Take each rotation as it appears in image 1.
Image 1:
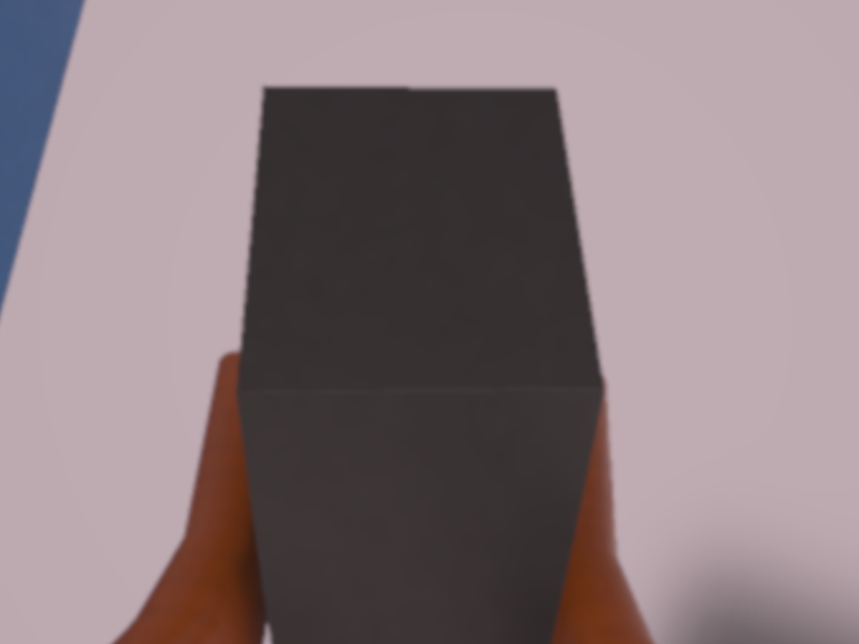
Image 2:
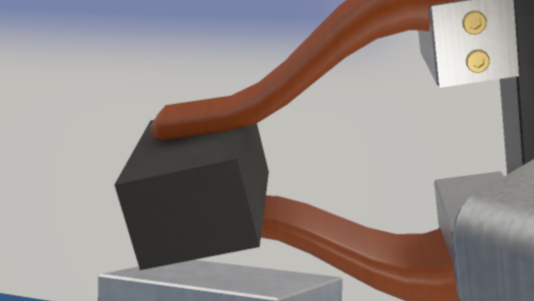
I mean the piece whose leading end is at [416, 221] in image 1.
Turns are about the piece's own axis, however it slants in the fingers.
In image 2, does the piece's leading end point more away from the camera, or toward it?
Toward
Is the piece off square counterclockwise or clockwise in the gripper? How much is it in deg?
Counterclockwise, 4°
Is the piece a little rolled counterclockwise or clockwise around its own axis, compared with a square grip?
Counterclockwise
